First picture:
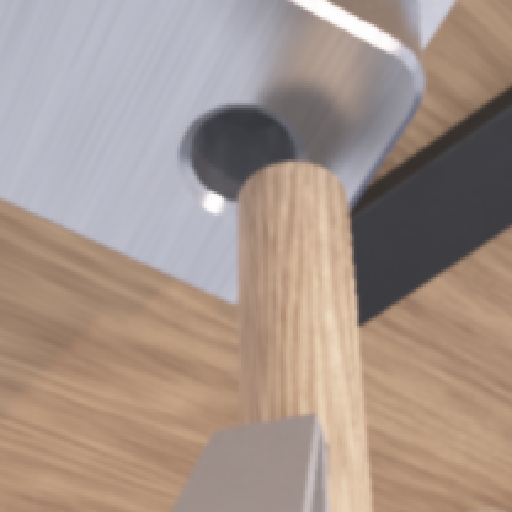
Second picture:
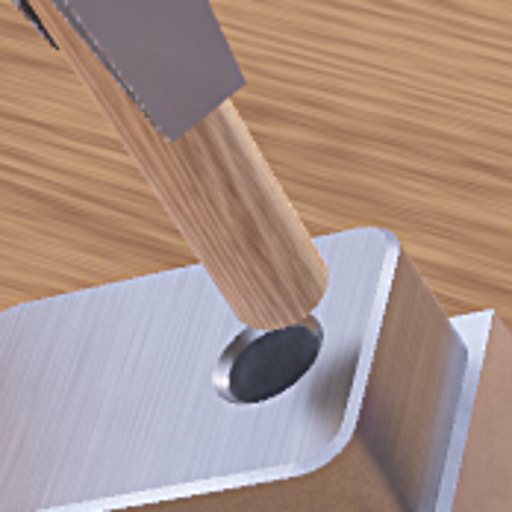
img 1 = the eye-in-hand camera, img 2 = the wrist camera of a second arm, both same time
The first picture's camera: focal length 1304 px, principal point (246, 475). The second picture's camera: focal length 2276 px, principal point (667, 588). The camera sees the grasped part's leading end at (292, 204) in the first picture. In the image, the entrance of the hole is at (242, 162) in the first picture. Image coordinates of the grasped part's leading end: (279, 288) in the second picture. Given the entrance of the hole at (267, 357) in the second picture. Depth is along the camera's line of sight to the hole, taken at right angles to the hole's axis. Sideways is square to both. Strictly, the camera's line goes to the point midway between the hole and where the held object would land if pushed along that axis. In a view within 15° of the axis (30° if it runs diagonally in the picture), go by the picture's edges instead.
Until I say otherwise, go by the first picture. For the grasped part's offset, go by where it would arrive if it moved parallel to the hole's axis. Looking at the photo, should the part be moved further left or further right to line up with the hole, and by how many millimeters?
Further left, 7.0 mm

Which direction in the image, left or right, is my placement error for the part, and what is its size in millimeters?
Right, 7.0 mm

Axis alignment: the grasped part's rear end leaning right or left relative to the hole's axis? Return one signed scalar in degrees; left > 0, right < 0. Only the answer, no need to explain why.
-5

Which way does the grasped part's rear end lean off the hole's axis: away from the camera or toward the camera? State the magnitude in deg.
10° away

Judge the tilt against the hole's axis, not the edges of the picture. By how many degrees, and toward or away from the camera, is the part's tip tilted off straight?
10 degrees, toward the camera.
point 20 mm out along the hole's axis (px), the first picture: (230, 248)
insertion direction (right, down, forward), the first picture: [0.07, -0.69, 0.72]
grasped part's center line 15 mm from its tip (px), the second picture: (235, 217)
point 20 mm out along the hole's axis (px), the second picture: (192, 256)
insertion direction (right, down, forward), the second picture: [0.37, 0.59, 0.72]
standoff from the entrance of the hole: 9.1 mm
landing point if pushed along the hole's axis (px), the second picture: (312, 333)
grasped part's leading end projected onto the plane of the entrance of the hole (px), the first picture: (295, 167)
